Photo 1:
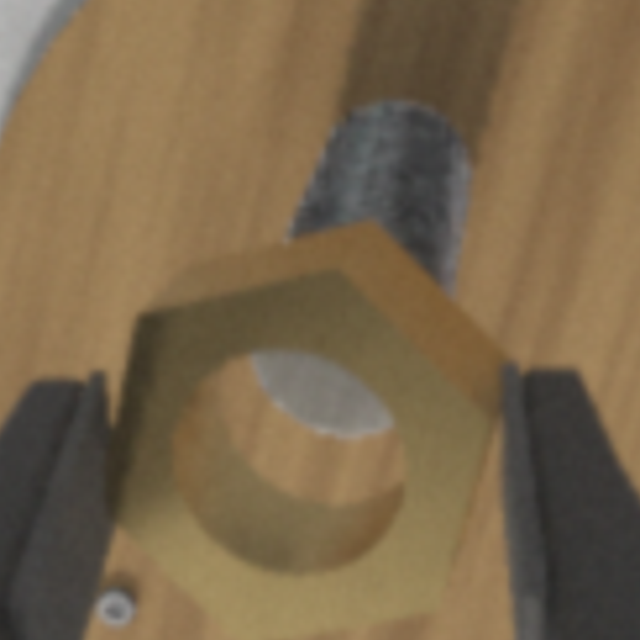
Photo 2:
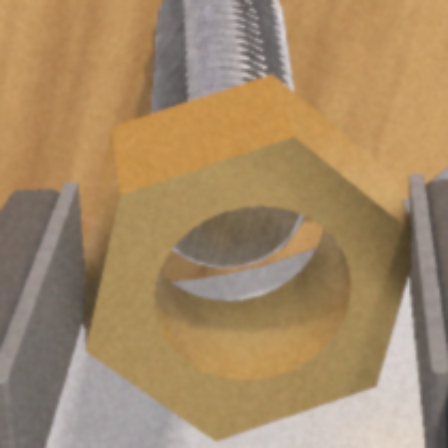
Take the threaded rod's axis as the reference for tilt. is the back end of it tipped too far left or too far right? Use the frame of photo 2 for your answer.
right
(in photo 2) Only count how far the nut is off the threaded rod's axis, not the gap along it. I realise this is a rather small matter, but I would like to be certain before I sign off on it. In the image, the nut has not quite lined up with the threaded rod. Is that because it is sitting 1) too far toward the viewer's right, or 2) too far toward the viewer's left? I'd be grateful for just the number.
1
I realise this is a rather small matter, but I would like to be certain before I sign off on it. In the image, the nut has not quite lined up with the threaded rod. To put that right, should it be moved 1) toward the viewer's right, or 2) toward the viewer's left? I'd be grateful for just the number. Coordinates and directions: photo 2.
2
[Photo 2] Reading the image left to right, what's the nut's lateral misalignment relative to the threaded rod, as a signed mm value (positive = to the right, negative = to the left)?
+0.6 mm
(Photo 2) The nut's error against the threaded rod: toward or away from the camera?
Toward
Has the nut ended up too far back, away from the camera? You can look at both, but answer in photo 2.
No
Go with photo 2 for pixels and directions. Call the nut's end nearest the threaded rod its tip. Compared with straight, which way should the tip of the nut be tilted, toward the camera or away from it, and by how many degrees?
Away from the camera, 2°
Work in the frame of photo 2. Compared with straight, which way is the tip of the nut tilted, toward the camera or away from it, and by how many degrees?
Toward the camera, 2°
